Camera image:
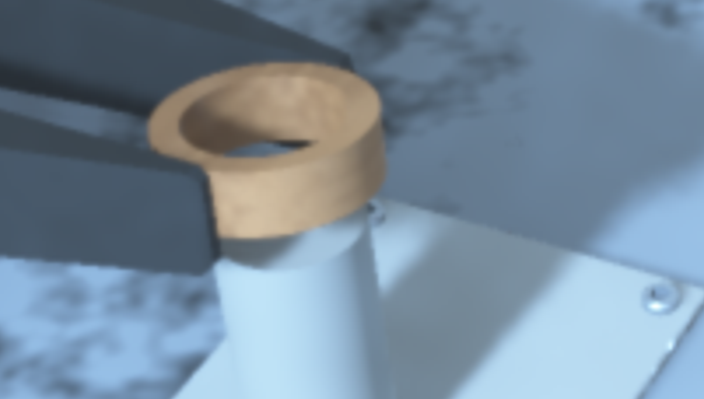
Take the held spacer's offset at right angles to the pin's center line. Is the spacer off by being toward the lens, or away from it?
Toward the lens, 3.6 mm.
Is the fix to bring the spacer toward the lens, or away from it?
Away from the lens, 3.6 mm.
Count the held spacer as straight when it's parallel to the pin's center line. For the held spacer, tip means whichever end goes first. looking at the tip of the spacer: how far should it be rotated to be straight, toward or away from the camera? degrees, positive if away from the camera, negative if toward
+10°
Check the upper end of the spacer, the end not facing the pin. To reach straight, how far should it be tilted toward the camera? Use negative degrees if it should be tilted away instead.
10°
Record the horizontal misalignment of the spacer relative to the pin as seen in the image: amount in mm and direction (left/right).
1.0 mm left
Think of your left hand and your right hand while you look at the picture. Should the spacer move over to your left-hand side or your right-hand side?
It should move over to the right-hand side.
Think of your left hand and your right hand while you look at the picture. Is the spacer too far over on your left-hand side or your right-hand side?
It's too far over on the left-hand side.
